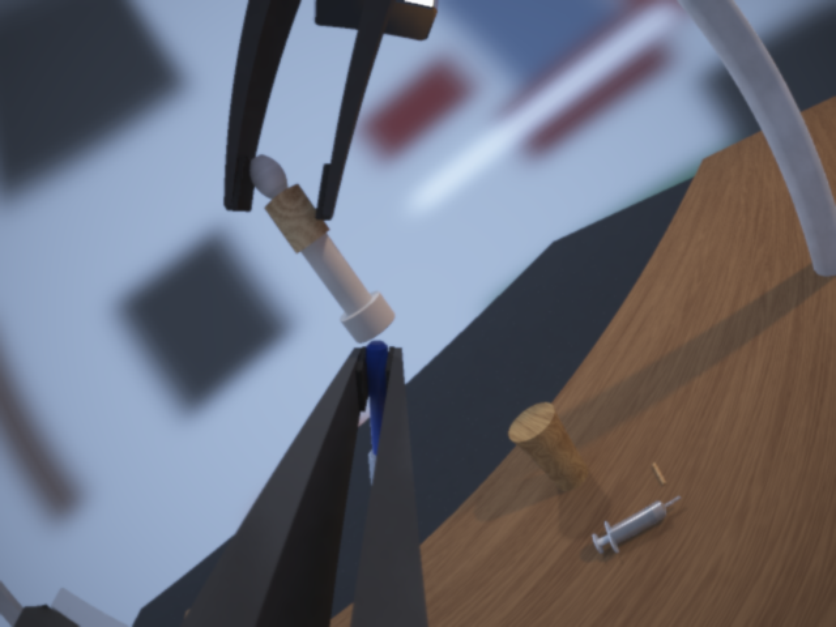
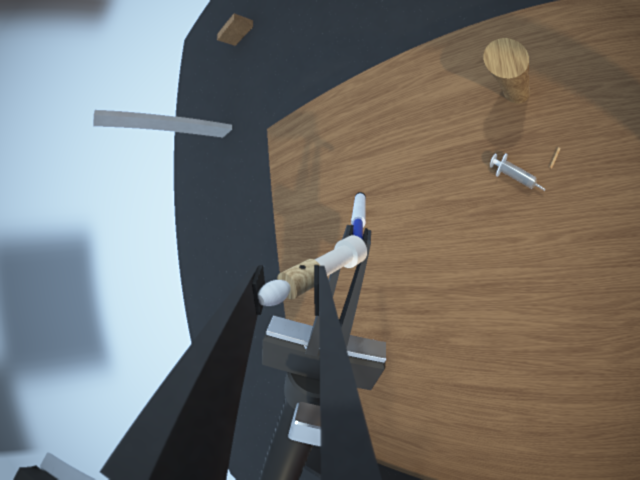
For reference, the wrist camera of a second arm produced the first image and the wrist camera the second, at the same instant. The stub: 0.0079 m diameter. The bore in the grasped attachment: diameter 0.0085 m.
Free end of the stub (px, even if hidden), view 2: [355, 247]
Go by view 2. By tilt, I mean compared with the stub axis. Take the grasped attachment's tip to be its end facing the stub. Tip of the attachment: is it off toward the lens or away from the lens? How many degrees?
Toward the lens, 2°
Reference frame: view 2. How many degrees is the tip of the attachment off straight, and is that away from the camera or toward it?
2°, toward the camera
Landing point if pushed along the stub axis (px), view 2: [356, 245]
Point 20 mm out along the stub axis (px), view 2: [354, 262]
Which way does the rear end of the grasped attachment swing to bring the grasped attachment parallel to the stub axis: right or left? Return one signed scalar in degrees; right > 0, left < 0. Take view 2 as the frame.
33
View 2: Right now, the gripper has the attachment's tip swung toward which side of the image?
Right
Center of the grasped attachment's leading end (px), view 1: [375, 328]
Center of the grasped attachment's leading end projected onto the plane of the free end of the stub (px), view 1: [376, 341]
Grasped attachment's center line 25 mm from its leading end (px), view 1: [334, 271]
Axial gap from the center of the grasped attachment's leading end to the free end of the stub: 4.9 mm
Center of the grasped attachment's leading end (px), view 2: [355, 248]
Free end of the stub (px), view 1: [376, 342]
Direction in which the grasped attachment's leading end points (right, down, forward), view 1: [0.53, 0.78, 0.33]
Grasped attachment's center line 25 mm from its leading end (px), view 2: [329, 263]
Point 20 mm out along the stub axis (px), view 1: [375, 287]
